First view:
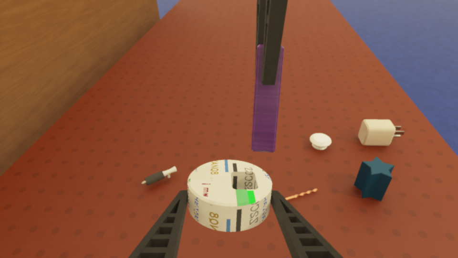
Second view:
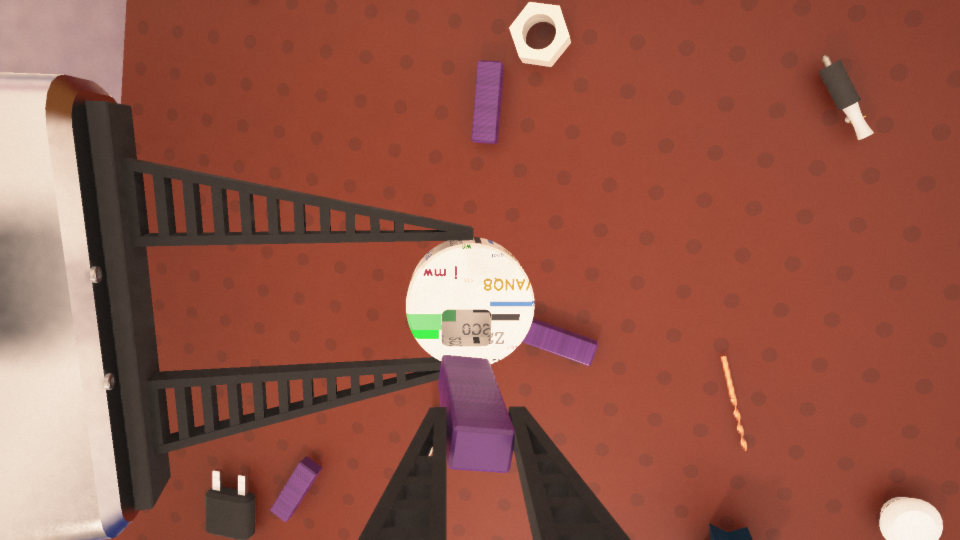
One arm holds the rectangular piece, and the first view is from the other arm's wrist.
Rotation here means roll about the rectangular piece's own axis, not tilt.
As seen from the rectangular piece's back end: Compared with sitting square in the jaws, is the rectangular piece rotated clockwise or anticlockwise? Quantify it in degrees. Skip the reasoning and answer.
Clockwise, 7°
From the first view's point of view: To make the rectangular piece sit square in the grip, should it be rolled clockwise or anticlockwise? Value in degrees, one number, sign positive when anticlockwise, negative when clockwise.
+7
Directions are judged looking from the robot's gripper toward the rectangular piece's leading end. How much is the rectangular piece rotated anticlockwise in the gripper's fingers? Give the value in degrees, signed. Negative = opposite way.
-7
